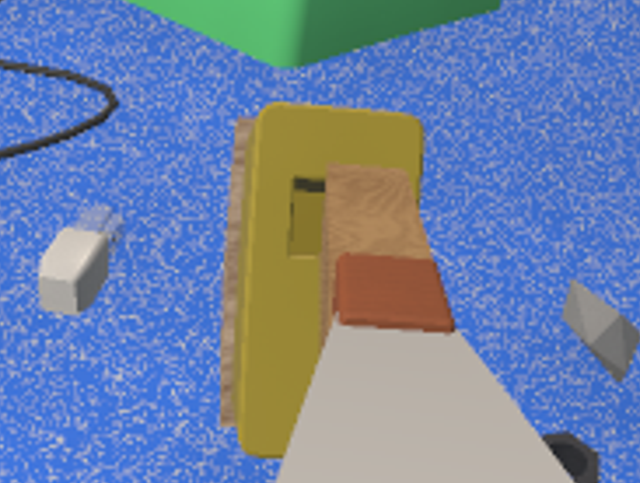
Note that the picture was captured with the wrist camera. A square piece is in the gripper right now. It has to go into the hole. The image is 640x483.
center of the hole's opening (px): (331, 219)
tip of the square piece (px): (362, 202)
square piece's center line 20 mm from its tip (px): (367, 242)
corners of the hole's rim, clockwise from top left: (295, 178), (372, 183), (366, 259), (290, 255)
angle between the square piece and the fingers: 0 deg
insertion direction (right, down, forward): [-0.21, -0.24, 0.95]
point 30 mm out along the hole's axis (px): (361, 214)
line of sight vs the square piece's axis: 18 deg
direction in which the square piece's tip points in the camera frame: [-0.07, -0.56, 0.83]
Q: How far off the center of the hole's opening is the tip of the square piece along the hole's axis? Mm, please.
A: Hard to tell from nearly end-on: about 0 to 10 mm. A side view would settle it.
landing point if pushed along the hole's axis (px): (358, 203)
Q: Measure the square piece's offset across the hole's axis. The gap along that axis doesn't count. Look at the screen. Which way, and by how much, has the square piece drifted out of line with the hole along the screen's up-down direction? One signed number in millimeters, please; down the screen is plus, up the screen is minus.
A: -2.7 mm
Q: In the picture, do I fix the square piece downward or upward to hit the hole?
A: Fix it downward in the picture.
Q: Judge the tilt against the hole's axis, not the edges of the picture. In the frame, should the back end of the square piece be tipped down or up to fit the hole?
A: up
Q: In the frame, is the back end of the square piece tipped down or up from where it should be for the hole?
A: down
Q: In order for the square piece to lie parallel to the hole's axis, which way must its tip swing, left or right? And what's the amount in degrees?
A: left, 7 deg
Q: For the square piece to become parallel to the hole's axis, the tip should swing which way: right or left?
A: left
